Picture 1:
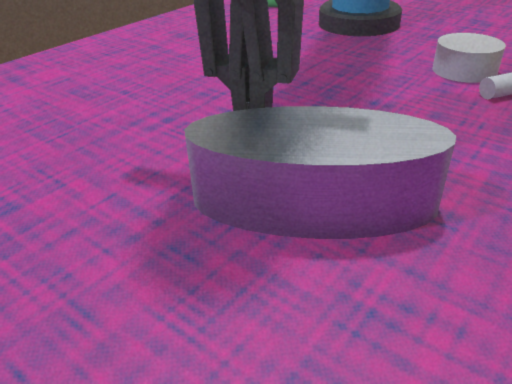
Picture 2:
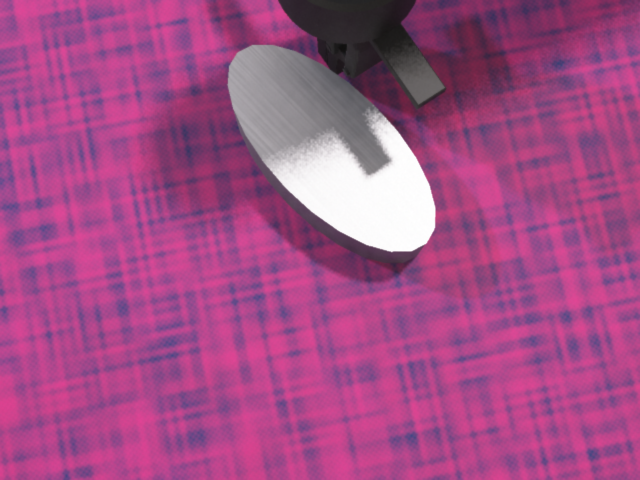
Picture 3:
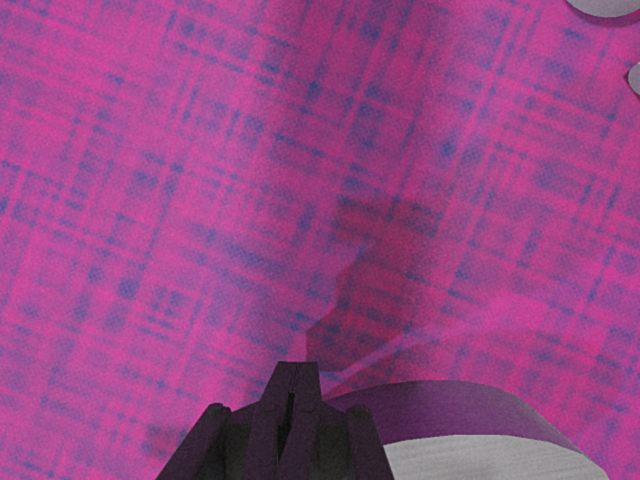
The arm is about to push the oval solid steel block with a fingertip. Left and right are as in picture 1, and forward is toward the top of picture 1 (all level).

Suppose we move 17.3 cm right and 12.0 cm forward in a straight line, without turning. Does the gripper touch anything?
Yes.
